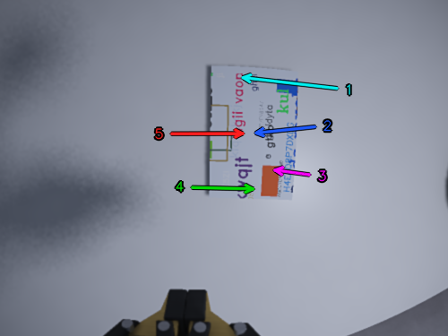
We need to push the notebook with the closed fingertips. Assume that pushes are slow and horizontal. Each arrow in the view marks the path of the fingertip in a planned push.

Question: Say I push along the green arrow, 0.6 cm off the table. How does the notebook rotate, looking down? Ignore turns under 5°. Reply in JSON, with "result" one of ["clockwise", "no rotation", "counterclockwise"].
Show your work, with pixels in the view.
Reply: The push goes from (192, 187) to (252, 188).
In the view, it goes mostly right.
The center of mass is at (253, 132).
The push's line passes below the center of mass.
Pushing right, below the center of mass, turns it counterclockwise.
Answer: {"result": "counterclockwise"}
